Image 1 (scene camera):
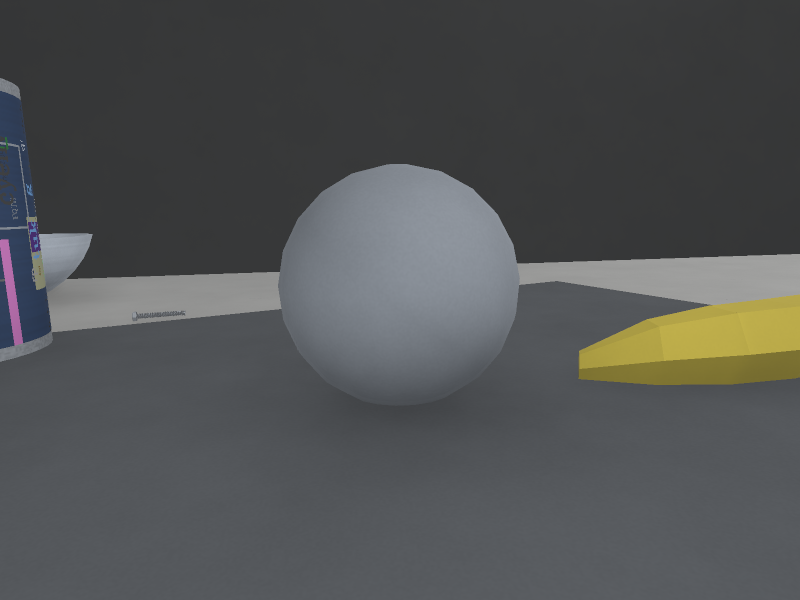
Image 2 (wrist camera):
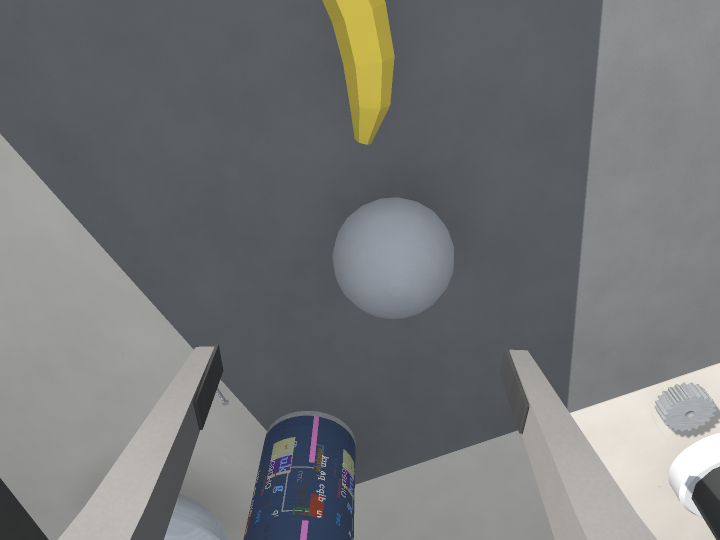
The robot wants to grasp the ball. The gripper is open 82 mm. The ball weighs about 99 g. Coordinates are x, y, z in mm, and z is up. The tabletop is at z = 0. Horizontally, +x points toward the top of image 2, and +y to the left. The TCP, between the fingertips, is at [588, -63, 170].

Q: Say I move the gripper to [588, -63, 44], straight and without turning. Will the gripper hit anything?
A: No

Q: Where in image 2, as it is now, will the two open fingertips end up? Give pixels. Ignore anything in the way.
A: [281, 193] and [444, 194]

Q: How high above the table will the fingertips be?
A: 44 mm
